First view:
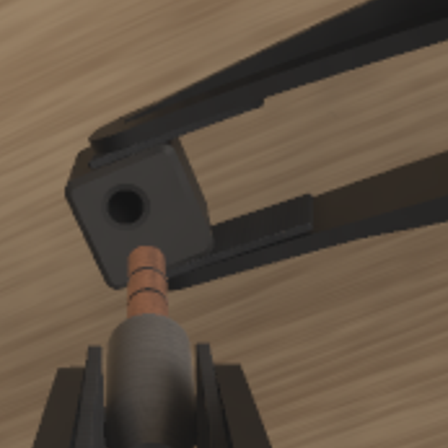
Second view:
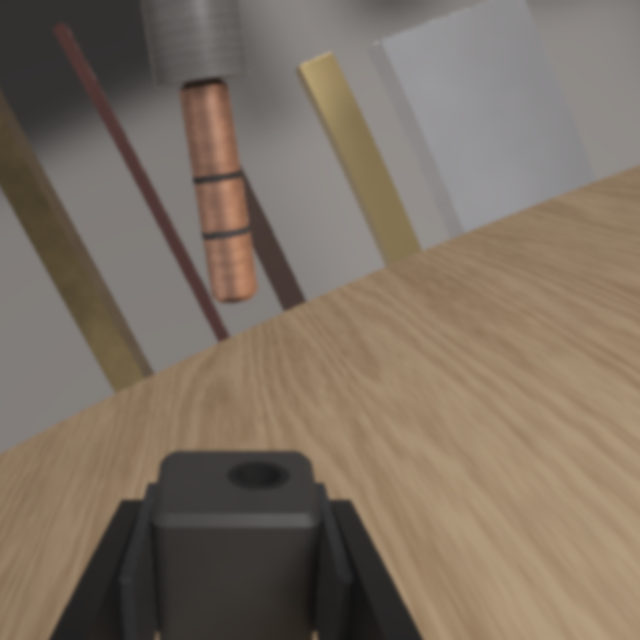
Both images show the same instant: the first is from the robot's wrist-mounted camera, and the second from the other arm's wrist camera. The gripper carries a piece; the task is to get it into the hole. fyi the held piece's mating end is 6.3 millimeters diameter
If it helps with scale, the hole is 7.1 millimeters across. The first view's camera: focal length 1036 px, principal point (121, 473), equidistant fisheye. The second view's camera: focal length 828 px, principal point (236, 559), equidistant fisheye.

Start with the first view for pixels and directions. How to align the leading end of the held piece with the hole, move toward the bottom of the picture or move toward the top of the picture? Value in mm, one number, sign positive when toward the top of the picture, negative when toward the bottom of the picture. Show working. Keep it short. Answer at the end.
Leading end at (146, 260), hole at (125, 207)
Gap along the axis ≈ 28.5 mm
Pushed straight in, it lands at (147, 216)
Its miss has a component of 9.2 px toward the bottom of the picture
Scale that way ≈ 4.92 px/mm
Offset = 9.2 / 4.92 = 1.9 mm
Final answer: 1.9
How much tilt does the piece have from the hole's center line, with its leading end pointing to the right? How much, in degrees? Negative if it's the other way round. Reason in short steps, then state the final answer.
Leading end at (146, 260)
50 mm back along its center line: (150, 429)
If it were straight, that would be at (142, 379)
The difference has a component of 9.0 px to the right
At about 7.89 px/mm, that's 9.0 / 7.89 = 1.1 mm
Its rear end leans asin(1.1 / 50) = 1° that way, so its leading end points to the left
Final answer: -1
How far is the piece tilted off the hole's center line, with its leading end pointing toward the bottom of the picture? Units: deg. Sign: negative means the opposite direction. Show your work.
Leading end at (146, 260)
50 mm back along its center line: (150, 429)
If it were straight, that would be at (142, 379)
The difference has a component of 51.6 px toward the bottom of the picture
At about 7.12 px/mm, that's 51.6 / 7.12 = 7.2 mm
Its rear end leans asin(7.2 / 50) = 8° that way, so its leading end points toward the top of the picture
Final answer: -8
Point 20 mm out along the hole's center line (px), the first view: (122, 235)
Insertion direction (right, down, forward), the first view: [0.03, -0.49, 0.87]
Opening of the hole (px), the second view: (258, 475)
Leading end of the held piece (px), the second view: (235, 299)
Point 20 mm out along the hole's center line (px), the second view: (260, 351)
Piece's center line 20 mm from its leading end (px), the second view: (213, 154)
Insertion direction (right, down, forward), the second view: [0.00, 0.84, 0.54]
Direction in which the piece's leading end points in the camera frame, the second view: [0.14, 0.85, 0.51]
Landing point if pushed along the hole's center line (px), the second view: (235, 485)
